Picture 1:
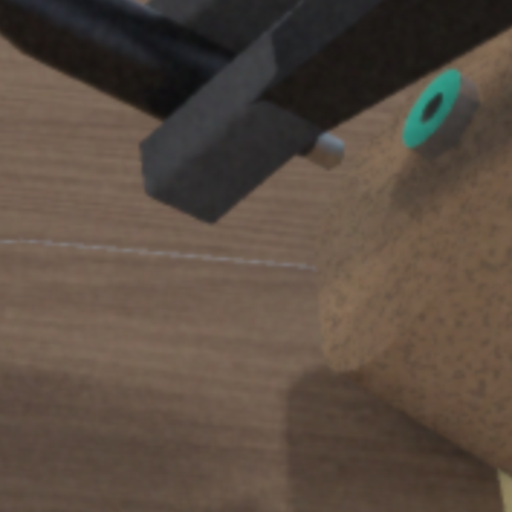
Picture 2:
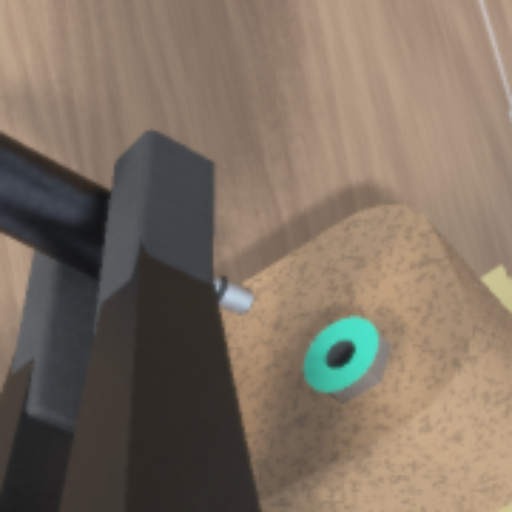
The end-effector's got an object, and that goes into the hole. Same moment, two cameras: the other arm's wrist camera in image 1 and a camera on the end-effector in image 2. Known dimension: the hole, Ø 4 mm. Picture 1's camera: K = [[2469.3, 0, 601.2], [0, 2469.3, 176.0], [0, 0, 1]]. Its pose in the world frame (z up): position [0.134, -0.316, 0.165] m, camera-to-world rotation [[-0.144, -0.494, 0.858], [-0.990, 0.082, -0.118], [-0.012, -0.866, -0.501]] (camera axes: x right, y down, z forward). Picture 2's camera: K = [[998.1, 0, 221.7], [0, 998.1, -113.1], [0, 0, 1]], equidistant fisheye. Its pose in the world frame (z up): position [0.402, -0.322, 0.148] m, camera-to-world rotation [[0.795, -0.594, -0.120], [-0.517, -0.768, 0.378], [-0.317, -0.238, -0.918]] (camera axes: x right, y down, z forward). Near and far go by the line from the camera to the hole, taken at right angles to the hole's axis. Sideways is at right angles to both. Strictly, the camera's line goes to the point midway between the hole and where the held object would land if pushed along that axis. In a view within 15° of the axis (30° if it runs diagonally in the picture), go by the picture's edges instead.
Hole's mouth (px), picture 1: (431, 108)
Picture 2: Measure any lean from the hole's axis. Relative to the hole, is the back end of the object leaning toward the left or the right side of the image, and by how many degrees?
Toward the left side, 15 degrees
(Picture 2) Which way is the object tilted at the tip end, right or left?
Right
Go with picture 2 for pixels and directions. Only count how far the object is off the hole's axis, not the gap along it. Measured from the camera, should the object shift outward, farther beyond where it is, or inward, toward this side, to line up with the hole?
Inward
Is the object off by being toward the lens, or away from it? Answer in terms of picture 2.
Away from the lens, 10.0 mm.
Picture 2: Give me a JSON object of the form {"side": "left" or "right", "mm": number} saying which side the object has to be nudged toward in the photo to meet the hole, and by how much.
{"side": "right", "mm": 2.7}
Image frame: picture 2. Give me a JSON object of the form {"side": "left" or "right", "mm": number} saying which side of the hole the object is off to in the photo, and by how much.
{"side": "left", "mm": 2.7}
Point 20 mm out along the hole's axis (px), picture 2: (234, 258)
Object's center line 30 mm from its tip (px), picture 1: (109, 42)
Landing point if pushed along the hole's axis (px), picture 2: (282, 333)
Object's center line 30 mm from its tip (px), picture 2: (22, 194)
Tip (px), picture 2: (247, 303)
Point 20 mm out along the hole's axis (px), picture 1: (283, 7)
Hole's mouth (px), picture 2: (340, 354)
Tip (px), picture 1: (336, 156)
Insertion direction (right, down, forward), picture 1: [0.75, 0.51, 0.42]
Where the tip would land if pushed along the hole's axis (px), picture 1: (389, 190)
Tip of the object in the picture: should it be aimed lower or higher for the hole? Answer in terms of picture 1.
lower
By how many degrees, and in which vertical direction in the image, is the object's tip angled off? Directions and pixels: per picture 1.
5° up
